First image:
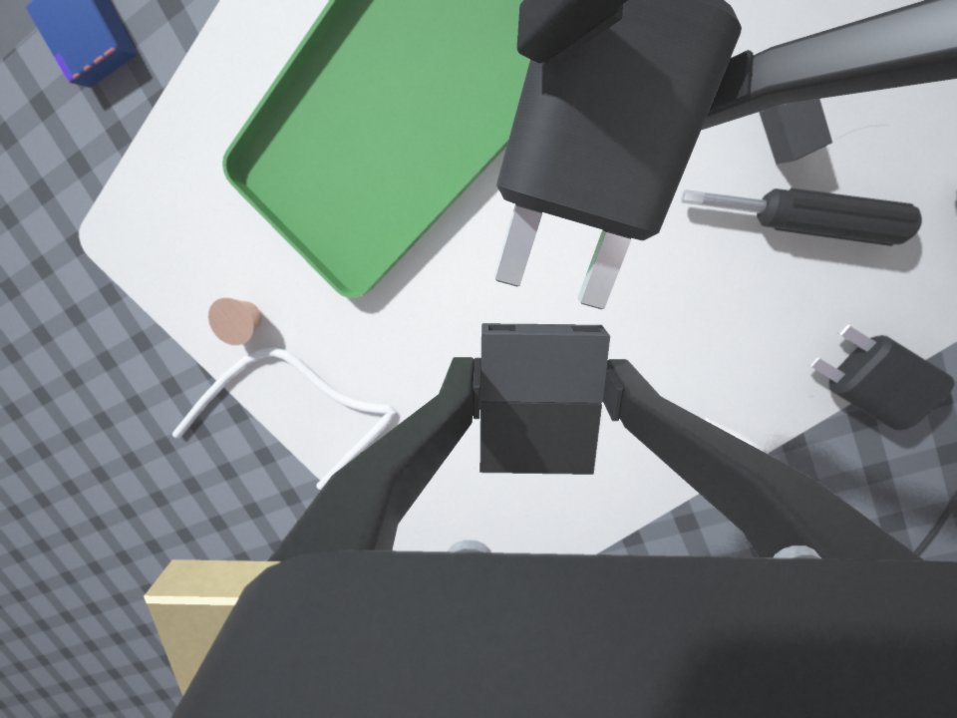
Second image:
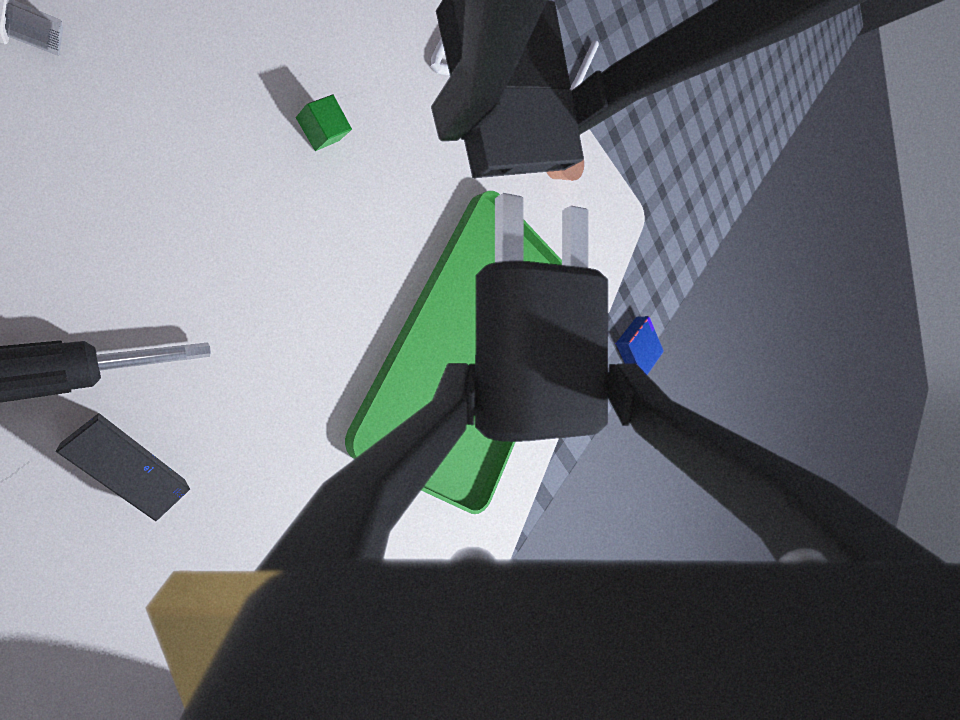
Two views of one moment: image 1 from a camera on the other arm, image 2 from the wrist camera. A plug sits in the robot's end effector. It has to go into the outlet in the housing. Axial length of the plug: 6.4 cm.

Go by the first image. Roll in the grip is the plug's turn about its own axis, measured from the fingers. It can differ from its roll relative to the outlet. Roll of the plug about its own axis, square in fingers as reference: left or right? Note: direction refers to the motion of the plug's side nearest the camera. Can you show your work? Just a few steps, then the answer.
Across its leading end, its midline runs from [494, 279] to [601, 308]
Square in the fingers, that would run from [502, 287] to [589, 299]
So it's rolled about 28° left
=> left
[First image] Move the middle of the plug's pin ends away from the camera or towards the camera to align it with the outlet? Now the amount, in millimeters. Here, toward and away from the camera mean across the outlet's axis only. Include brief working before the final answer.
The first image: leading end at [548, 294], outlet at [543, 328]
The second image: leading end at [543, 202], outlet at [530, 169]
Let g be the gap along the axis, d the offset away from the first image's camera, and s the offset to the right in the first image
s ≈ 0.6 mm
In the first image it looks 8.5 mm out along the axis: 0.95 g + 0.31 d = 8.5
In the second image it looks 1.8 mm across the axis (right is positive): -0.73 d - 0.68 s = 1.8
Solving: g = 9.9 mm, d = -3.0 mm
=> 3.0 mm away
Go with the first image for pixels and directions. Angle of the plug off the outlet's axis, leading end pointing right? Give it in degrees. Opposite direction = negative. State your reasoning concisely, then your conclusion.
Leading end at [548, 294]
50 mm back along its center line: [624, 69]
If it were straight, that would be at [564, 60]
The difference has a component of 61.9 px right
At about 4.87 px/mm, that's 61.9 / 4.87 = 12.7 mm
Its rear end leans asin(12.7 / 50) = 15° that way, so its leading end points left
=> -15
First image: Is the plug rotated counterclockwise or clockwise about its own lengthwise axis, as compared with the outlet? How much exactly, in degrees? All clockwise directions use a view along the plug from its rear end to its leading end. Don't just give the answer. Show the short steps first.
Across its leading end, its midline runs from [494, 279] to [601, 308]
Matched to the outlet, that would run from [494, 279] to [602, 309]
So it's rolled about 2° counterclockwise
=> 2° counterclockwise
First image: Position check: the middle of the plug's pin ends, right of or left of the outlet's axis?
right
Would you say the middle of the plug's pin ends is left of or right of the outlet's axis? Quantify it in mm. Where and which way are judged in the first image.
0.6 mm right
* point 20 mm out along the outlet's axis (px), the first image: [548, 251]
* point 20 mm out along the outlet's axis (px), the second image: [544, 241]
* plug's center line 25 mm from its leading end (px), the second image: [543, 293]
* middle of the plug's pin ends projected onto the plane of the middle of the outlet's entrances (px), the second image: [536, 165]
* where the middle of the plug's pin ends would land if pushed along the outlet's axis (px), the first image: [546, 332]
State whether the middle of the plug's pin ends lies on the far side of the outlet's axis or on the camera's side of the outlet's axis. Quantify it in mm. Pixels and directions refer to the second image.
2.5 mm to the camera's side
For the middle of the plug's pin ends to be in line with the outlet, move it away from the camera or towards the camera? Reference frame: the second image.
away
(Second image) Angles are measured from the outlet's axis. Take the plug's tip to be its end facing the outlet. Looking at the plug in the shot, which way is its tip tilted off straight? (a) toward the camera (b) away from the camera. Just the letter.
b
